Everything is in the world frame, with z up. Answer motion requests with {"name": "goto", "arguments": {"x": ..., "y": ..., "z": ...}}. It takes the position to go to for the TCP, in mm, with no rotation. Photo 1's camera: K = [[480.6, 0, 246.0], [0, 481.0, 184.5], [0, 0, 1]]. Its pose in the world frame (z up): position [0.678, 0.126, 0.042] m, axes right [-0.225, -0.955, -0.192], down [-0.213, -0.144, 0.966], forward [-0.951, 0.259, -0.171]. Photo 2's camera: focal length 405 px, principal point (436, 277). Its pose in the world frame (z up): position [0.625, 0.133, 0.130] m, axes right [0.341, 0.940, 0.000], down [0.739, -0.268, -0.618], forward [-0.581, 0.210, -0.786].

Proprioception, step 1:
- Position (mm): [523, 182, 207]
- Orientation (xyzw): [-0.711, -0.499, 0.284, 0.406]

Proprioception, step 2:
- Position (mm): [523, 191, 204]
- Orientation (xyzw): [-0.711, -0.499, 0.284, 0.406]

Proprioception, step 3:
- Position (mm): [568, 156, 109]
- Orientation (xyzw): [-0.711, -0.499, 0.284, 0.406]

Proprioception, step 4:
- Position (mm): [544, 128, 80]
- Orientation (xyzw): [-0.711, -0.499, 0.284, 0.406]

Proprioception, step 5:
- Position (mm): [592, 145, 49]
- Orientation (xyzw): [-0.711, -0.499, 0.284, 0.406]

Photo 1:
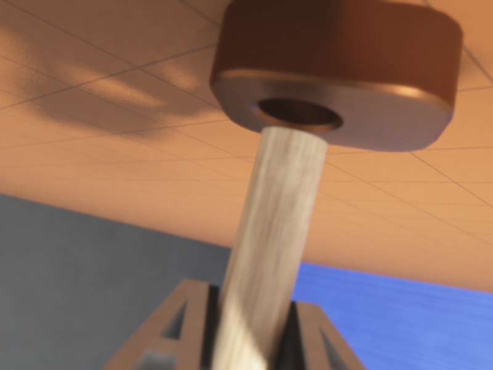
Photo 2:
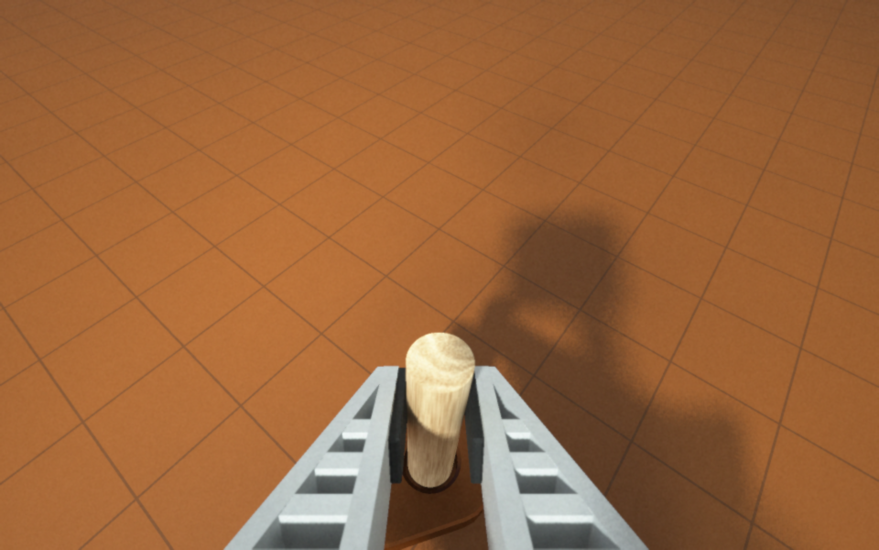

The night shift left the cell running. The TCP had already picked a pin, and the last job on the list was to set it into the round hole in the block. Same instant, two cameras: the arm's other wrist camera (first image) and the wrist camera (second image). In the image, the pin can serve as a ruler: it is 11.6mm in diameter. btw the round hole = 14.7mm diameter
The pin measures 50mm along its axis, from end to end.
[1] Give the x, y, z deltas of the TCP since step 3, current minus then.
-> [24, -11, -60]
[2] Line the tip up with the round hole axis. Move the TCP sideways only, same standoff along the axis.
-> {"name": "goto", "arguments": {"x": 590, "y": 146, "z": 49}}
